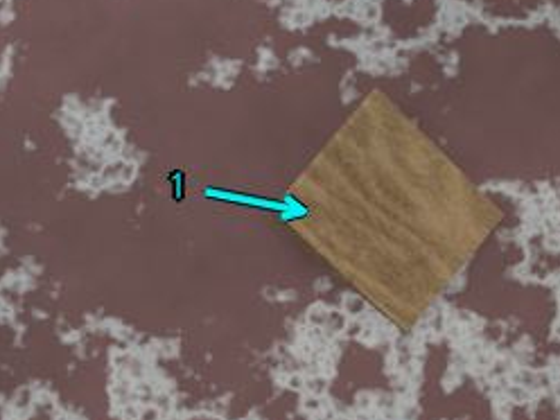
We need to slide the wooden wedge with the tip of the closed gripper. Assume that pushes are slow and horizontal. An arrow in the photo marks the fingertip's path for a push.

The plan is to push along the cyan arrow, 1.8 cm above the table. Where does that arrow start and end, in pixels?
From (208, 192) to (303, 211)

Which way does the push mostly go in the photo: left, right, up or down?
right

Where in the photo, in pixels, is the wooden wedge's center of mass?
(371, 199)

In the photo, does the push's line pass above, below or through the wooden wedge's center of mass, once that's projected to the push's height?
Below it

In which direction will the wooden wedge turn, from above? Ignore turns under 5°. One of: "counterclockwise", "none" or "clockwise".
counterclockwise
